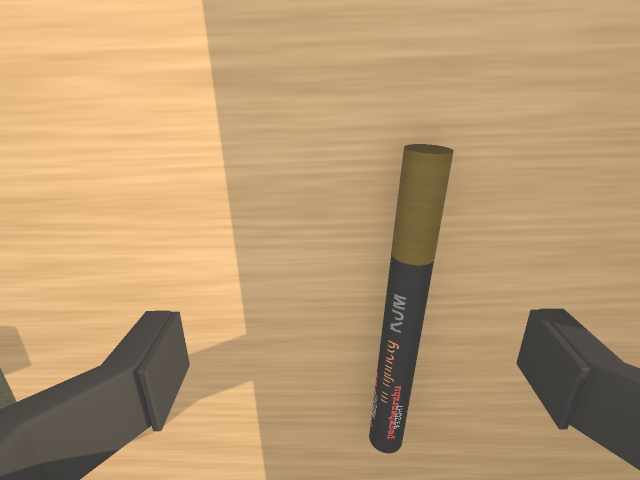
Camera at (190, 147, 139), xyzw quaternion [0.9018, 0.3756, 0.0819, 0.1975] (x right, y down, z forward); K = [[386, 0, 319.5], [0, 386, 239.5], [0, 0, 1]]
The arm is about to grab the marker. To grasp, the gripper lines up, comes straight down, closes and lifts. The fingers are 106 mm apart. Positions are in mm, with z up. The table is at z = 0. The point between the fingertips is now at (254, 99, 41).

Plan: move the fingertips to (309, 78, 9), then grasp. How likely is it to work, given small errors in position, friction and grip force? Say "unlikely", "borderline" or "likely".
likely

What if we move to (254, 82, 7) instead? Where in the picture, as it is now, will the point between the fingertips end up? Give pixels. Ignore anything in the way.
(315, 307)

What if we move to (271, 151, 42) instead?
(527, 273)

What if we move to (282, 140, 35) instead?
(504, 305)
